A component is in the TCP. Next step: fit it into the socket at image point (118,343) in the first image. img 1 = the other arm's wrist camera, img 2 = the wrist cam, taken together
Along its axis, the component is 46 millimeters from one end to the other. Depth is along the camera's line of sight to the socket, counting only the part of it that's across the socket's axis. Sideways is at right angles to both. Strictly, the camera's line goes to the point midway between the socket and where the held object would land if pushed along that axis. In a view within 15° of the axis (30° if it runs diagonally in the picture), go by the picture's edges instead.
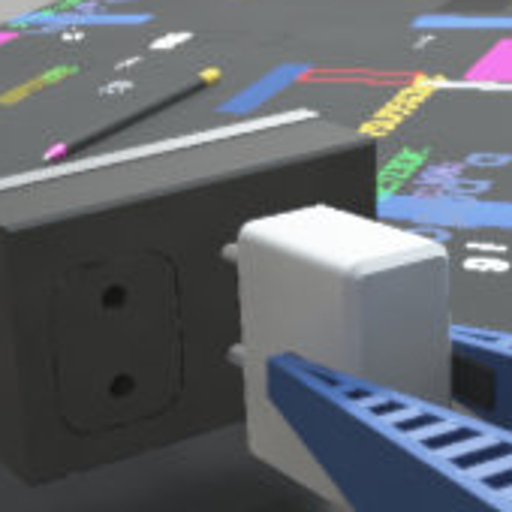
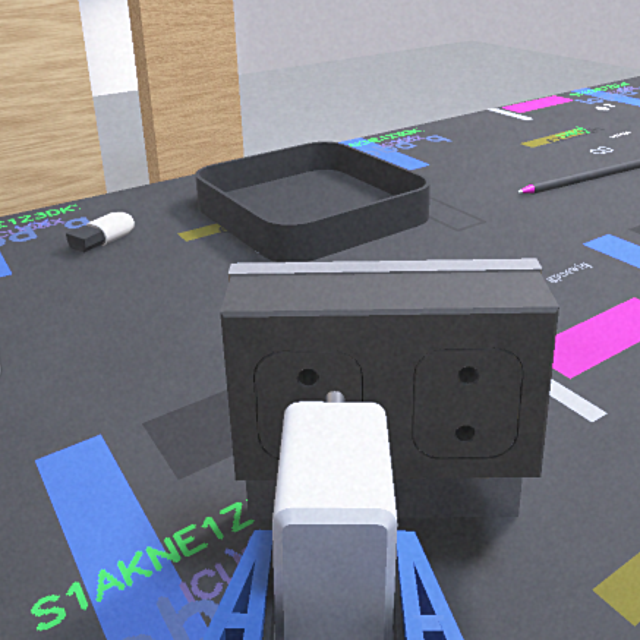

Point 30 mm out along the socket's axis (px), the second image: [304, 491]

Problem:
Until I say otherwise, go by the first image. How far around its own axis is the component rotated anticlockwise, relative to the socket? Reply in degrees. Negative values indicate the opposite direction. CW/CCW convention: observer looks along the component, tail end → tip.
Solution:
-2
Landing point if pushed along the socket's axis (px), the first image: [144, 258]
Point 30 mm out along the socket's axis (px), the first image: [201, 398]
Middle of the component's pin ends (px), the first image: [232, 305]
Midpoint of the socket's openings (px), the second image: [309, 407]
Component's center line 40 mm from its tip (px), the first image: [381, 373]
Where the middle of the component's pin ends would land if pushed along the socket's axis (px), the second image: [335, 356]
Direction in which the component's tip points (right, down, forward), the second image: [0.00, -0.32, 0.95]

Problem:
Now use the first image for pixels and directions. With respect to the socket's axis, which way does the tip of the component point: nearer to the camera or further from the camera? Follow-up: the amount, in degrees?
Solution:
Further, 1°

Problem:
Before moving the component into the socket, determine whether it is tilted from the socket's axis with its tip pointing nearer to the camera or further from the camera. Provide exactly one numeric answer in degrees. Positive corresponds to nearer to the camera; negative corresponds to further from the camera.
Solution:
-1
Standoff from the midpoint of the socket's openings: 30.3 mm
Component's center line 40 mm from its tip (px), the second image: [334, 588]
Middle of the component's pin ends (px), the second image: [334, 435]

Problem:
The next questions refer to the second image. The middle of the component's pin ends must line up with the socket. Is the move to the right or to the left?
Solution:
Left

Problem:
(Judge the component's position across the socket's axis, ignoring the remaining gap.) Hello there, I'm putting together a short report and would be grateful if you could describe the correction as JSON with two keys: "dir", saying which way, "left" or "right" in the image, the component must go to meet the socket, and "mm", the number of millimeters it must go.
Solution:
{"dir": "left", "mm": 6.3}
